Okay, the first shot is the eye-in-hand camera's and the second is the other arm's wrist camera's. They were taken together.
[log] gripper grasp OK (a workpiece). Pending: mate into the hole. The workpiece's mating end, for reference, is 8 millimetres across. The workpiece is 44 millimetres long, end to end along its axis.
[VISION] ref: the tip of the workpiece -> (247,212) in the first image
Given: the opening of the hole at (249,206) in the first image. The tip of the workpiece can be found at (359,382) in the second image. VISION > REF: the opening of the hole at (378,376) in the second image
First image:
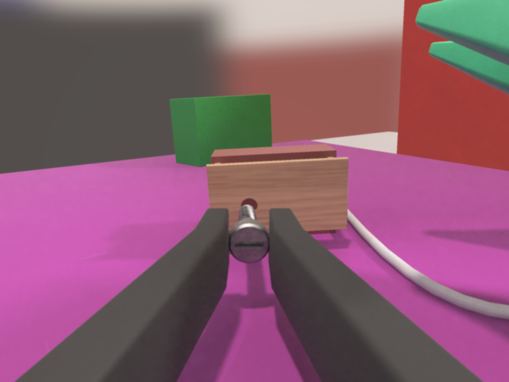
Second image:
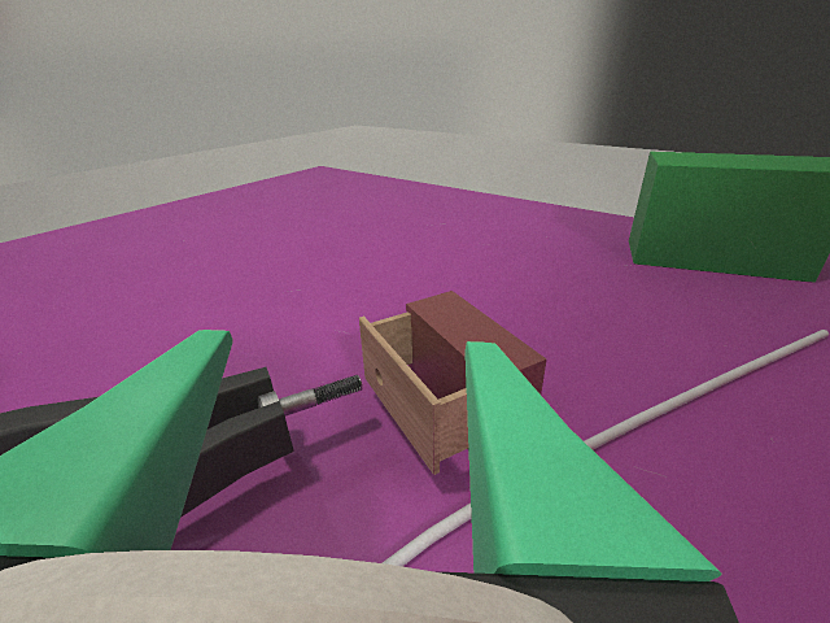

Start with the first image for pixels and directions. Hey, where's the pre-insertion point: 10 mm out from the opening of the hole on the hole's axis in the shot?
(249,212)

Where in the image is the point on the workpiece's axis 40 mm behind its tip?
(249,241)

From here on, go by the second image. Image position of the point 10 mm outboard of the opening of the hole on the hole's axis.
(358,383)

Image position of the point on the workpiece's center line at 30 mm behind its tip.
(294,403)

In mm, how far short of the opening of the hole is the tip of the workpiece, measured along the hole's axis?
9.4 mm

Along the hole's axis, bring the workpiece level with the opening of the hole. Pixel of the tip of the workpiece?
(377,375)

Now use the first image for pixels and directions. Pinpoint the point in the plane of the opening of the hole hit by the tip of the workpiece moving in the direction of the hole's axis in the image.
(247,206)

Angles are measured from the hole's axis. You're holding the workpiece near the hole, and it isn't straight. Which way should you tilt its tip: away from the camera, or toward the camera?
toward

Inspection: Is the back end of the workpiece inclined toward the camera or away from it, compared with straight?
The back end is inclined 3° toward the camera.

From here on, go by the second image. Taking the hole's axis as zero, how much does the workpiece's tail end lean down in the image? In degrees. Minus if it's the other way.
-1
